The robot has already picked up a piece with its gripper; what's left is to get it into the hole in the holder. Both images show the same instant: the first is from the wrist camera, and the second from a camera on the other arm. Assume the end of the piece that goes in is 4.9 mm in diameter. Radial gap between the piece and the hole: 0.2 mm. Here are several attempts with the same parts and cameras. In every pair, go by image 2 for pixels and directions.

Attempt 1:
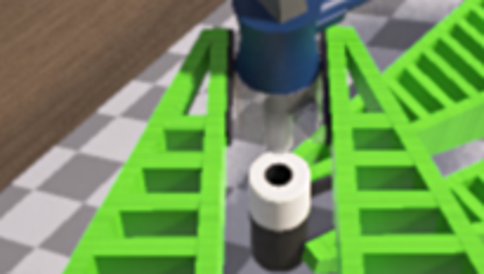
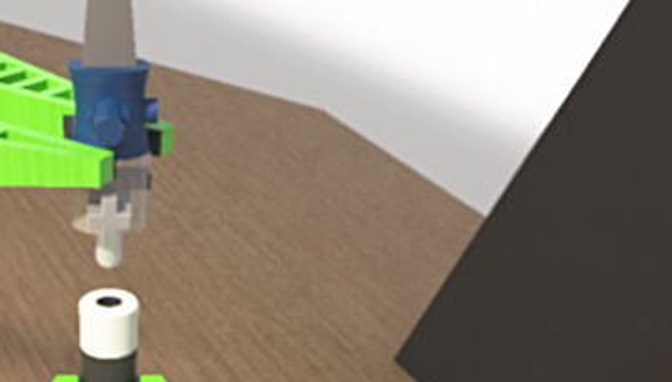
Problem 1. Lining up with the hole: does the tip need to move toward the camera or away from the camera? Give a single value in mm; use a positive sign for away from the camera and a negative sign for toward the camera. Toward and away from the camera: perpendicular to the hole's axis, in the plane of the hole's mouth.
0.0

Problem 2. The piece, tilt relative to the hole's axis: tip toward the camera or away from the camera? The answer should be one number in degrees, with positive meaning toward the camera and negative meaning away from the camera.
0.0

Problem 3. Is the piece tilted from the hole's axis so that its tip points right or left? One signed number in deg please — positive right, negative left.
0.0

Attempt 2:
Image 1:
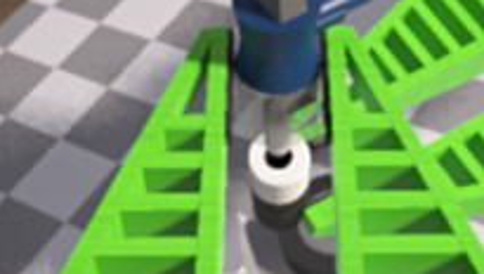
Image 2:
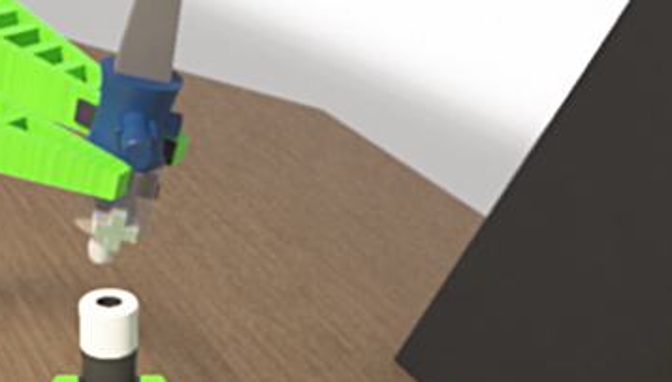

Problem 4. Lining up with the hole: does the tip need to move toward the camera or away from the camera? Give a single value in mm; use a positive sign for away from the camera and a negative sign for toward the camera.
-0.9

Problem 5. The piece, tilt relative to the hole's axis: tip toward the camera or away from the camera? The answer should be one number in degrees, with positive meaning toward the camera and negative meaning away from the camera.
-8.0

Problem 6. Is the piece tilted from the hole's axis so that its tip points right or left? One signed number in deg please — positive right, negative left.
-11.6

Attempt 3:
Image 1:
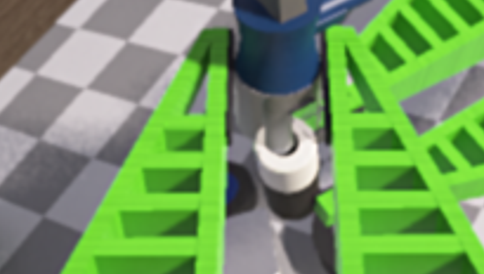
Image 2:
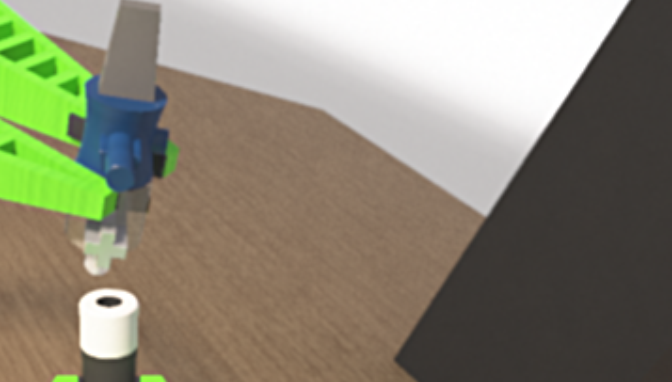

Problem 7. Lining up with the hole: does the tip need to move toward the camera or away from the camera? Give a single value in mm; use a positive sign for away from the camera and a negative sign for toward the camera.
-2.4

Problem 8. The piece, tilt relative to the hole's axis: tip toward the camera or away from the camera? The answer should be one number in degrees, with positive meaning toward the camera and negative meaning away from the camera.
-11.0

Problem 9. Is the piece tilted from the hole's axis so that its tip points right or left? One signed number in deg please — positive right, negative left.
-8.4

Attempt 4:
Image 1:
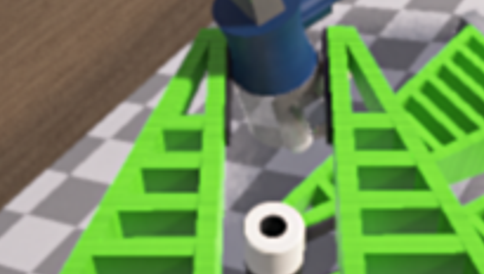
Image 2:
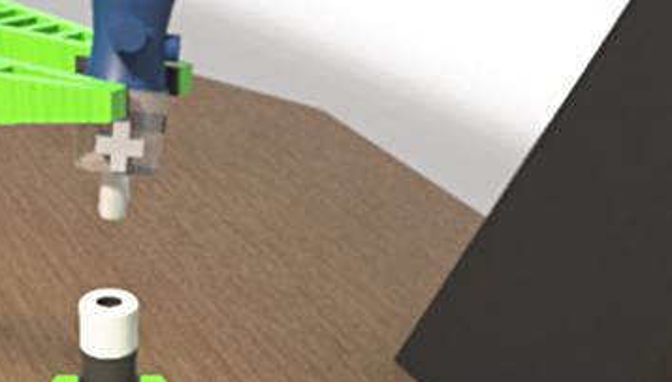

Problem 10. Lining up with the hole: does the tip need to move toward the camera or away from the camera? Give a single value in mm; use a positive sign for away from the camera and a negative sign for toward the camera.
6.0

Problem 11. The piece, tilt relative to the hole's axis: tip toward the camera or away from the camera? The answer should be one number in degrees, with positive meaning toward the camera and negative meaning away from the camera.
9.8

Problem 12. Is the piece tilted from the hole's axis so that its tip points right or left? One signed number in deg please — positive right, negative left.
-5.3

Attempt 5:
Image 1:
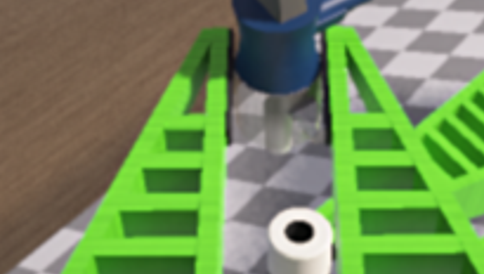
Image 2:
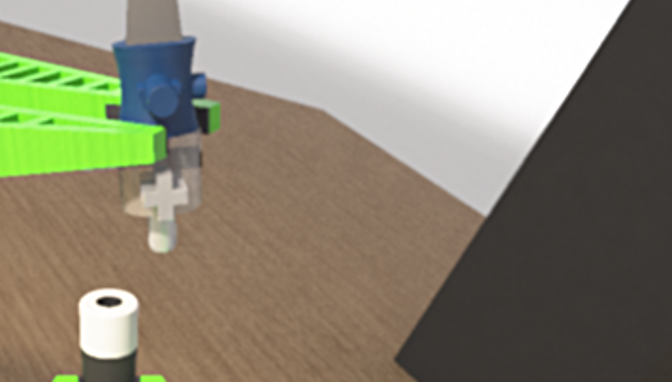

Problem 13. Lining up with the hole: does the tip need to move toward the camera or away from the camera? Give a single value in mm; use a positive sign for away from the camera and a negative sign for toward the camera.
1.6

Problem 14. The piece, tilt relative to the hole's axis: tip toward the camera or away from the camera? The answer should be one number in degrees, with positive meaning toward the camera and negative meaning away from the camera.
3.0

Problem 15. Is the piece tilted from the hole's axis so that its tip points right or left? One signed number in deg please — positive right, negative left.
4.5
